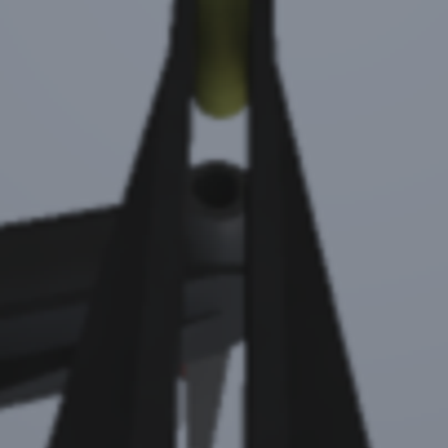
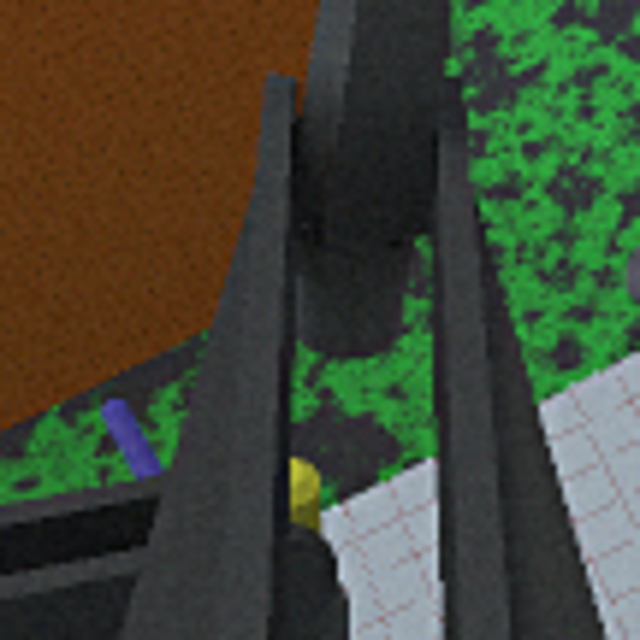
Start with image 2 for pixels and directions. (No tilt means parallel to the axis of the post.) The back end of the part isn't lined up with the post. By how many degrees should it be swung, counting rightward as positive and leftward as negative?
-5°
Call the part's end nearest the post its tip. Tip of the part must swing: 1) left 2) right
2
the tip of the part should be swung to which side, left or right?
right
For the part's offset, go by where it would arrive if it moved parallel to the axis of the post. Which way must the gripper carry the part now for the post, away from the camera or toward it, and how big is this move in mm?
Toward the camera, 2 mm.
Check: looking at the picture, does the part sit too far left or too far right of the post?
Too far right
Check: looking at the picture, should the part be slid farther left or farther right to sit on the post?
Farther left
